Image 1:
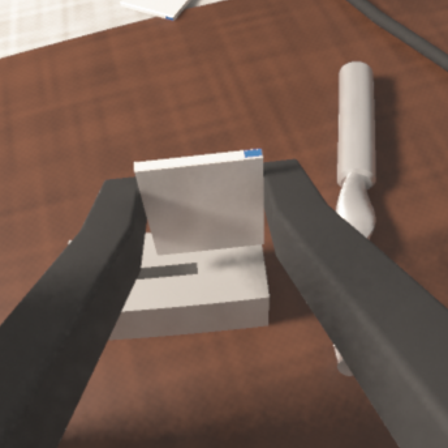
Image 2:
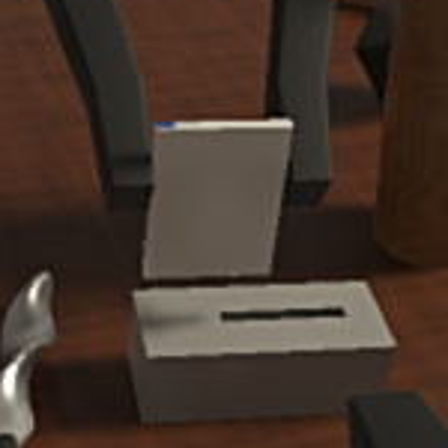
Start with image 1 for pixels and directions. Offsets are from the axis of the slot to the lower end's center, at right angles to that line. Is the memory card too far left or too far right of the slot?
right
